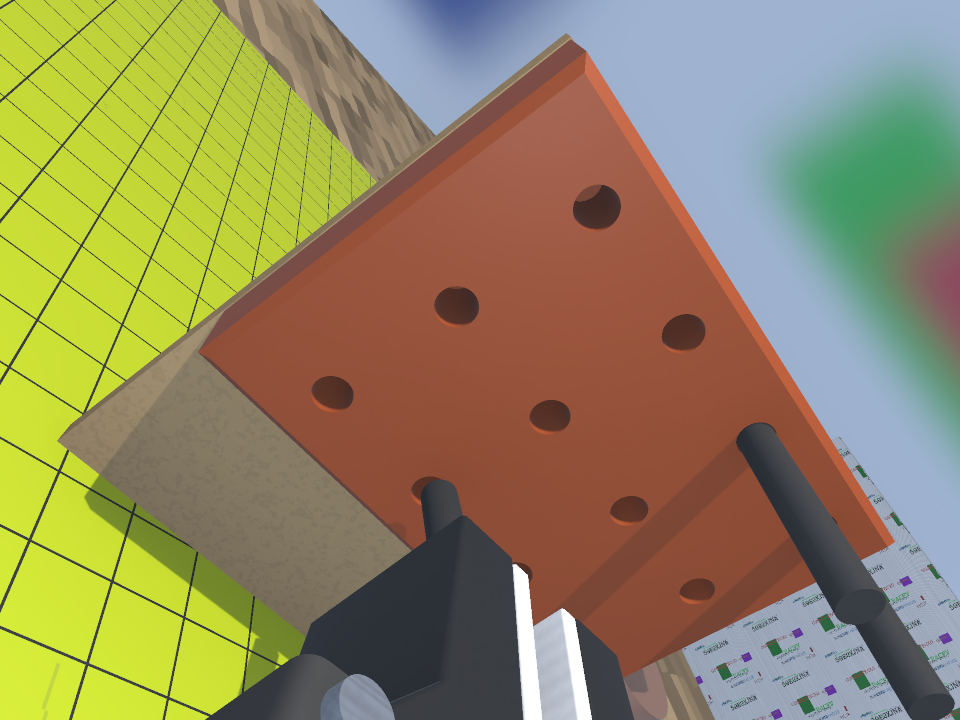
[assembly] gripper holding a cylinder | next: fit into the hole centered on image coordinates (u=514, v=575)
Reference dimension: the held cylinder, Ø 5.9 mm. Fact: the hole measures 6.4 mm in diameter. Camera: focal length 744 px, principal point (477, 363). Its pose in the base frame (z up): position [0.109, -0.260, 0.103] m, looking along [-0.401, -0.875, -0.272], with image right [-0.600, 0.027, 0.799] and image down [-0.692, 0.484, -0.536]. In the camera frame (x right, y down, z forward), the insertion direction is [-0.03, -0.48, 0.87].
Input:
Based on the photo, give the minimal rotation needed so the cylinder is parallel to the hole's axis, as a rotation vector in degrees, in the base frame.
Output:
[-11, 0, 4]
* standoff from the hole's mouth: 3 mm

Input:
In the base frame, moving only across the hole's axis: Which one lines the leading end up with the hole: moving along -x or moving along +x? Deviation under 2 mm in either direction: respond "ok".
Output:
-x
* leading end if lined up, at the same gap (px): (515, 588)

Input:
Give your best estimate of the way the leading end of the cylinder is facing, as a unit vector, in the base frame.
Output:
[-0.07, -0.98, -0.19]
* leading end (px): (439, 496)

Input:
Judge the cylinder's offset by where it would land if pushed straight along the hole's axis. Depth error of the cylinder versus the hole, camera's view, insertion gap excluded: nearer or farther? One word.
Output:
nearer

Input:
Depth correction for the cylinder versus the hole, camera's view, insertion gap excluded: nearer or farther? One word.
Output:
farther
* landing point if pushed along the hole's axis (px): (439, 484)

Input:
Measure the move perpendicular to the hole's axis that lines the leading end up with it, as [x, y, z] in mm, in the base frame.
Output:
[-23.8, 0.0, -2.1]
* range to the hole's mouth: 13.5 cm
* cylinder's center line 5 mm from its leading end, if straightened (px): (438, 517)
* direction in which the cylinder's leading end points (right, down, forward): [-0.14, -0.32, 0.94]

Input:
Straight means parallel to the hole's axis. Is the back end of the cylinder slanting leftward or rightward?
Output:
It slants rightward.

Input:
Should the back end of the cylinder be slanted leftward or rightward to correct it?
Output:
It should be slanted leftward.

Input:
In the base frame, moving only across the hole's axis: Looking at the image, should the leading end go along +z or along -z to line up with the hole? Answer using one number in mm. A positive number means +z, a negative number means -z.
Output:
-2

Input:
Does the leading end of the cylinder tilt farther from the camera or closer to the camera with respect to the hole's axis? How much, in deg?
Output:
10 degrees farther

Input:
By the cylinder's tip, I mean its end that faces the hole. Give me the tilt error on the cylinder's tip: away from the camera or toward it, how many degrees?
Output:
Away from the camera, 10°
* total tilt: 12 degrees
